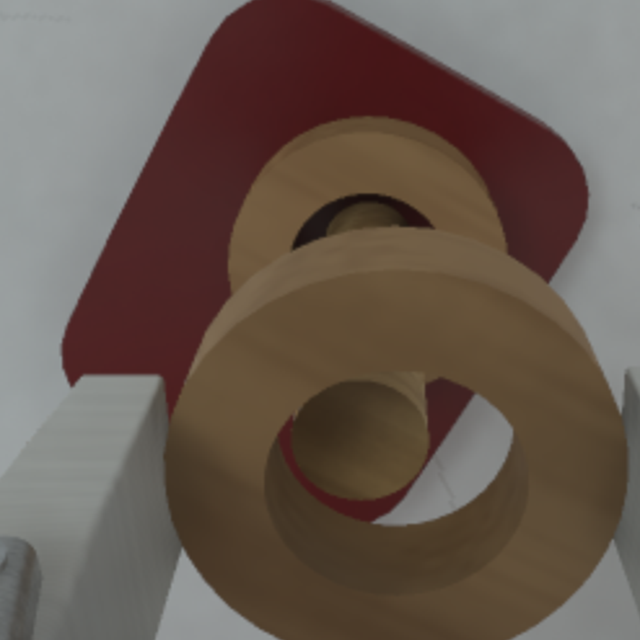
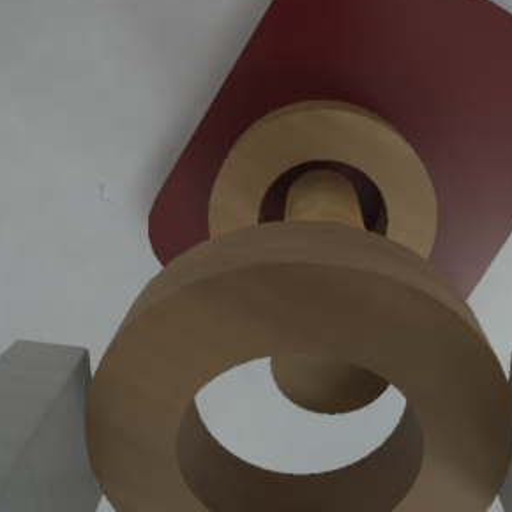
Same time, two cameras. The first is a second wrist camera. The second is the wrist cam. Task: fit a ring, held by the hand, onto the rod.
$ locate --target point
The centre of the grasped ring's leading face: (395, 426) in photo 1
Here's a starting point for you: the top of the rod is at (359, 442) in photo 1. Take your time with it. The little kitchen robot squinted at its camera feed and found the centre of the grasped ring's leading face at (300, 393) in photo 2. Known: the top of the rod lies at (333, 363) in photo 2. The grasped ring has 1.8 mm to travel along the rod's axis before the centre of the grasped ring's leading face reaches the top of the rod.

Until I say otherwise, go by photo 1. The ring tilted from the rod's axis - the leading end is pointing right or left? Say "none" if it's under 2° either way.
none
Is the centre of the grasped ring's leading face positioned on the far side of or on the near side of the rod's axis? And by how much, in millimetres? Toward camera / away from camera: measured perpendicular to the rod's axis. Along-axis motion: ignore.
near side, 2.7 mm
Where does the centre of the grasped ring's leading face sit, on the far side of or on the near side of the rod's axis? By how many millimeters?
near side, 2.7 mm
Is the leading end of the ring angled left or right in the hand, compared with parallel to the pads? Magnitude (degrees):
0.0°
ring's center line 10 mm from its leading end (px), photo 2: (299, 448)
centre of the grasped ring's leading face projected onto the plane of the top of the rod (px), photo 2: (300, 384)
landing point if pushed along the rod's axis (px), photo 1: (395, 417)
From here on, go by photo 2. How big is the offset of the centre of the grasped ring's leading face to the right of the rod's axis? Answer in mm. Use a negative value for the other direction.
-3.5
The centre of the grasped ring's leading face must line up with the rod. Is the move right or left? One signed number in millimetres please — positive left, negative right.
-3.5
